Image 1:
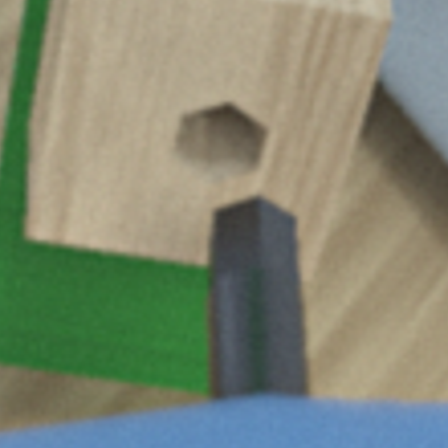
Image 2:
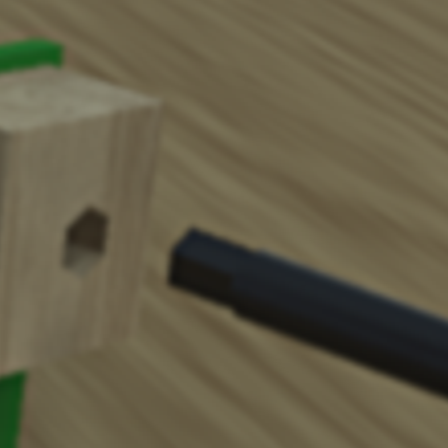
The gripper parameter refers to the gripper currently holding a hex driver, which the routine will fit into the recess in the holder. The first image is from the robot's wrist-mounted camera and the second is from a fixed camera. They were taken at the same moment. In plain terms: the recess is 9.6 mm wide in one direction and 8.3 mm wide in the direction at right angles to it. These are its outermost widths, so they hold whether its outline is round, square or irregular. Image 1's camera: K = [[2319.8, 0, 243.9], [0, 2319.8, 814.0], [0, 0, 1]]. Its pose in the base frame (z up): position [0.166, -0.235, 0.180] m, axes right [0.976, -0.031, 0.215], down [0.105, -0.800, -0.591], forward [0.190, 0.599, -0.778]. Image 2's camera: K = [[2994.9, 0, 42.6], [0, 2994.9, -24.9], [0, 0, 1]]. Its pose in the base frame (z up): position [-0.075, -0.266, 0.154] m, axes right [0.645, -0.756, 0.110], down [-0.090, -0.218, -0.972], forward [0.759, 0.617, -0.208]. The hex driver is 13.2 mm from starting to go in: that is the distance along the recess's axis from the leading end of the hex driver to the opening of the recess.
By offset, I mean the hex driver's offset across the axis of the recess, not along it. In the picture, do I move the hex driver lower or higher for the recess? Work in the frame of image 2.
Move it lower in the picture.
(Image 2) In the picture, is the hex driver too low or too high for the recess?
It's too high in the picture.
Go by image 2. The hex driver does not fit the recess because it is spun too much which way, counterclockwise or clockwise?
counterclockwise
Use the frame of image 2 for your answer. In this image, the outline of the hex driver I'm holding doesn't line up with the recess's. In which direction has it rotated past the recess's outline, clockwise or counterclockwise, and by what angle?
Counterclockwise, 4.3°.
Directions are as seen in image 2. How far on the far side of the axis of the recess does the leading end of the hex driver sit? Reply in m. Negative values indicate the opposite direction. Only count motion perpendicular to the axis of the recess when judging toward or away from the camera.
0.002
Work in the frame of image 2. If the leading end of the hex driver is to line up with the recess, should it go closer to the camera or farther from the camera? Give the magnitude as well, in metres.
closer, 0.002 m
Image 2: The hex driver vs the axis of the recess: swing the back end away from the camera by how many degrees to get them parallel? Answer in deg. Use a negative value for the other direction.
-1.0
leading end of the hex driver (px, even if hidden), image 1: (251, 227)
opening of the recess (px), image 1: (219, 143)
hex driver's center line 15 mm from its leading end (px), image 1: (257, 344)
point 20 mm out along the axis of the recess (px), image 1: (224, 285)
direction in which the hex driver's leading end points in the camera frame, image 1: [-0.03, -0.82, 0.58]
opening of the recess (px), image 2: (85, 241)
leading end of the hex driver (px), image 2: (184, 258)
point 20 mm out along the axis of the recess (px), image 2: (217, 288)
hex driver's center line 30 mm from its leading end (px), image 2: (395, 339)
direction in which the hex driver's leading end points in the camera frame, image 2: [-0.76, -0.24, 0.61]
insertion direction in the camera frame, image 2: [-0.76, -0.22, 0.62]
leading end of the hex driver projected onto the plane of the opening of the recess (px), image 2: (99, 228)
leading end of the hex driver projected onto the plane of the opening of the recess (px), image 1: (246, 136)
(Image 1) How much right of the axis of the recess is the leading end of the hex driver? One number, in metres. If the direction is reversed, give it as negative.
0.003
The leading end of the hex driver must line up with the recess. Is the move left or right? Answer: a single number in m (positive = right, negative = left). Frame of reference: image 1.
-0.003
